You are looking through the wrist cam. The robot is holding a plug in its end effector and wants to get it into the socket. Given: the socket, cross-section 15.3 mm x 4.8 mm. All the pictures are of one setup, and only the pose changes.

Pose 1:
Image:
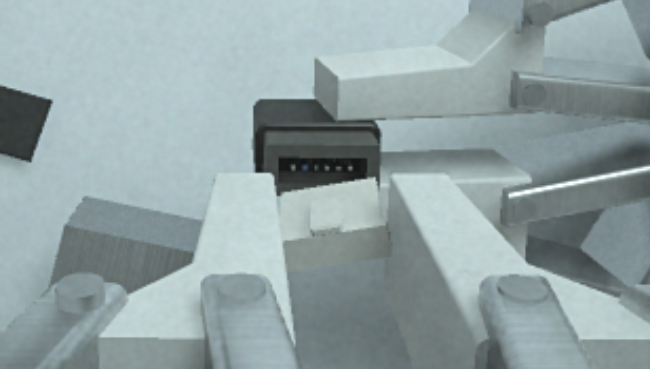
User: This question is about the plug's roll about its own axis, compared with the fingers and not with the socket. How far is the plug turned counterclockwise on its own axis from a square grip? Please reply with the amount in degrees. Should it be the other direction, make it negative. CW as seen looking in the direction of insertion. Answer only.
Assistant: 14

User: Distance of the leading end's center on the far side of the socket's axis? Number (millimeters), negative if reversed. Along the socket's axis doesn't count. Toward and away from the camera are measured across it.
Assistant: 0.0

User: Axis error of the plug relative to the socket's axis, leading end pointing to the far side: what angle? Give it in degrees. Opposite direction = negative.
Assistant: -3

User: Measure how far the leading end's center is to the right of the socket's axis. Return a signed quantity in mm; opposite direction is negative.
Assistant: 0.0

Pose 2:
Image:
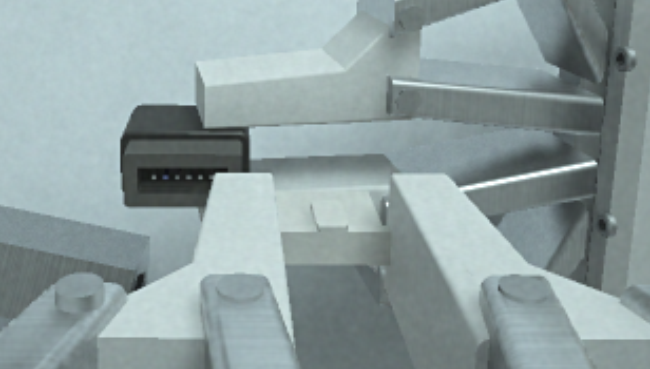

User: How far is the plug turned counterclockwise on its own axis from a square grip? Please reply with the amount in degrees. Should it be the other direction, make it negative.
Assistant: 0

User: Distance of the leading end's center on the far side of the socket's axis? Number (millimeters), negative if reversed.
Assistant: 1.9

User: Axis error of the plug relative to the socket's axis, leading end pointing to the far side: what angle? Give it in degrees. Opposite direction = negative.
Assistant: 0

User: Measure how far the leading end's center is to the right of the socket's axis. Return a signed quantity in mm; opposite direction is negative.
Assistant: 22.2

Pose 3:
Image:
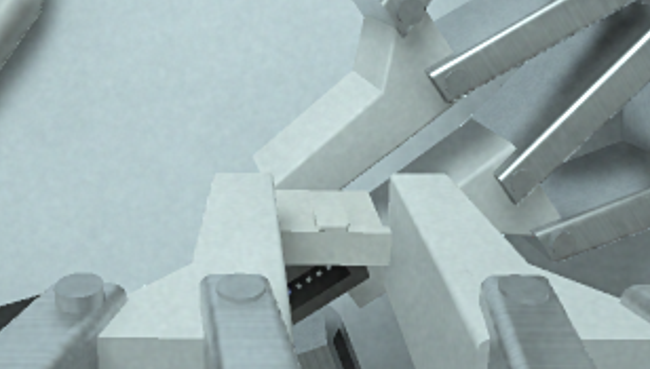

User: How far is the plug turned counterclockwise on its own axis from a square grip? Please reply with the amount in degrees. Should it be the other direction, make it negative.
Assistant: -1

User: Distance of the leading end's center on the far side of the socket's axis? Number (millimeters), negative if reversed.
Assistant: -14.7

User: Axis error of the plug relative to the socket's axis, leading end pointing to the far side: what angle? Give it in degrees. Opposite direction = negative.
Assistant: 3

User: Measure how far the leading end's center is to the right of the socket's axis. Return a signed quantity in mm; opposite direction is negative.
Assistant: 5.5

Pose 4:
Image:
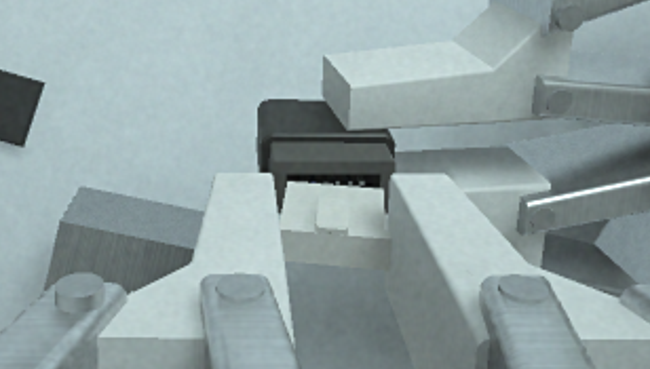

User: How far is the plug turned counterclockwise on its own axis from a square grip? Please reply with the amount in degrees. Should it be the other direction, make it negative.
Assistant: 0

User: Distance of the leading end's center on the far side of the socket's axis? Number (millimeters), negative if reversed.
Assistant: 0.0

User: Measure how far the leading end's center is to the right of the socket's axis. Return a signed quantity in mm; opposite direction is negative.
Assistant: -0.2

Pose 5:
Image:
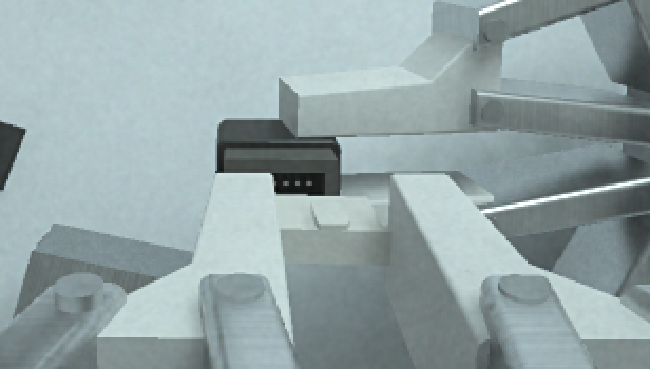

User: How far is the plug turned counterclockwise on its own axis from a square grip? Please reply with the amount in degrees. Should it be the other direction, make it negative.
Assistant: -1

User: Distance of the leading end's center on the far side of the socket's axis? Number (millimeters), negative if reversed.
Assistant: 1.4

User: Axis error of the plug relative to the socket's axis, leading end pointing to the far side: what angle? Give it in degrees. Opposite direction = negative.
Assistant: 0

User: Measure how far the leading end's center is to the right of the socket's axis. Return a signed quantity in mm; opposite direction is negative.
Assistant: 5.2

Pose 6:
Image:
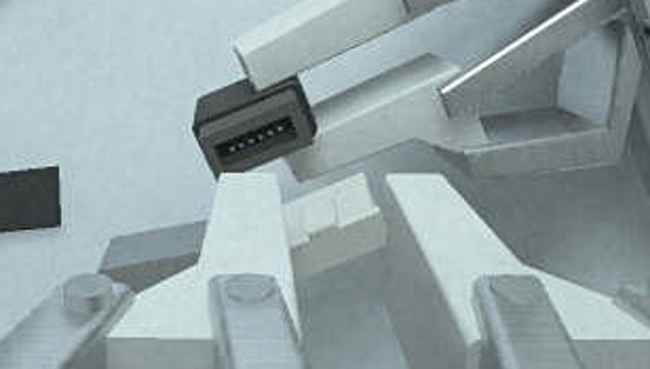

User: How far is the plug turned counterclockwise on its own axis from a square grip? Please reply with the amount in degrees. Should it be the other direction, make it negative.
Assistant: 26

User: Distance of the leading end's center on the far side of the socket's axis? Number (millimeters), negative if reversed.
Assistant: 3.9

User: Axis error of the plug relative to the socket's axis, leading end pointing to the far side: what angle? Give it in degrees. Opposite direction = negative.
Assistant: -1

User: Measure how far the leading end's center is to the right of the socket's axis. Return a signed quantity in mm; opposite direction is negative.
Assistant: 9.7

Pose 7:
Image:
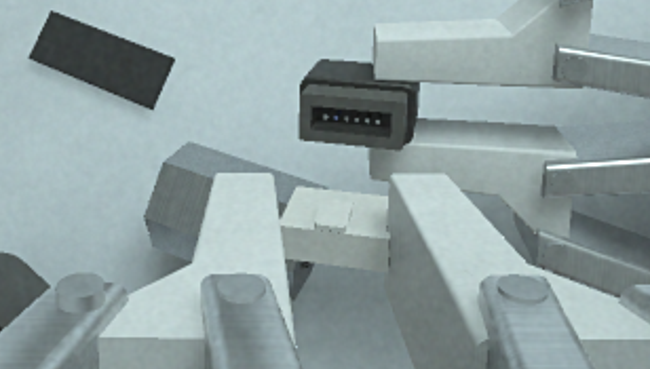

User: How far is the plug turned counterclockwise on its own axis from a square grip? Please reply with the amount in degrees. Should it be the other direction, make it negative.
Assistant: 0

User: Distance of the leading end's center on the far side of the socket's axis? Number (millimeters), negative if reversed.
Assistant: 4.2

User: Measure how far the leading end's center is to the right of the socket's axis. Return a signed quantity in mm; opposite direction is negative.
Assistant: 4.3

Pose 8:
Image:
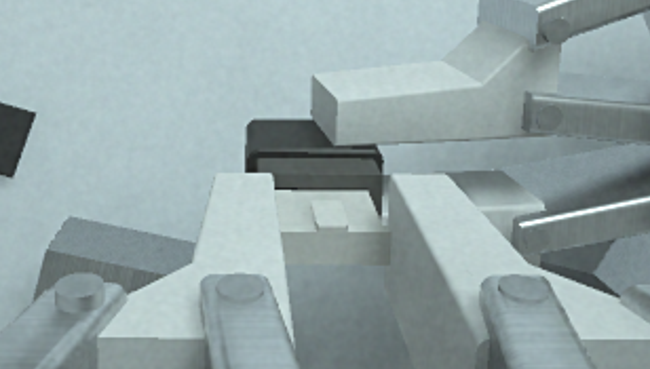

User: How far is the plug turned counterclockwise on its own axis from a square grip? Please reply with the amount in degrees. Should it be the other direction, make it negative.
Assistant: 0

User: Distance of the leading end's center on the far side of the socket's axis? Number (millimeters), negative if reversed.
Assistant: 0.0

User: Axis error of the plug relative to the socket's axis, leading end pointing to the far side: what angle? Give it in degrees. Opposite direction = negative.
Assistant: 0

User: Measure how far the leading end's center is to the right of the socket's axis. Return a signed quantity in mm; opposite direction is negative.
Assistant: 0.0
